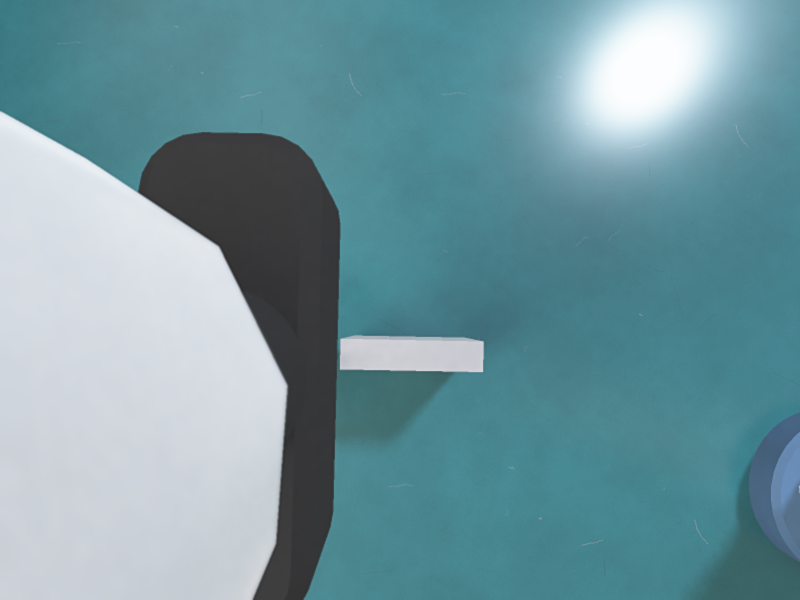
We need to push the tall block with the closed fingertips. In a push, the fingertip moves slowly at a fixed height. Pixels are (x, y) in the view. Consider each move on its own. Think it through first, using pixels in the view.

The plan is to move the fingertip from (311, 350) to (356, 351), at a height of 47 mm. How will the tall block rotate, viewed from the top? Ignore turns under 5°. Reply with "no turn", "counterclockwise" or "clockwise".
Center of mass: (410, 351)
The line of the push goes through the center of mass.
That leaves almost no lever to turn it.
Answer: no turn

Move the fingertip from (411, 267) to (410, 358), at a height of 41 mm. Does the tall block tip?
Center of mass: (410, 351)
The push is 41 mm up, and the edge of the base is 7 mm past the center of mass.
Tipping takes table friction over about 0.2, and most tables have more.
Answer: Yes

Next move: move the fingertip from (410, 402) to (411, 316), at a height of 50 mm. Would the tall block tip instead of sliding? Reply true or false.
Center of mass: (410, 351)
The push is 50 mm up, and the edge of the base is 7 mm past the center of mass.
Tipping takes table friction over about 0.1, and most tables have more.
Answer: true

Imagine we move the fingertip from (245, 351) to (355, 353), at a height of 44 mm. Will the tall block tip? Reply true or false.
Center of mass: (410, 351)
The push is 44 mm up, and the edge of the base is 32 mm past the center of mass.
Tipping takes table friction over about 0.7, and most tables have less.
Answer: false
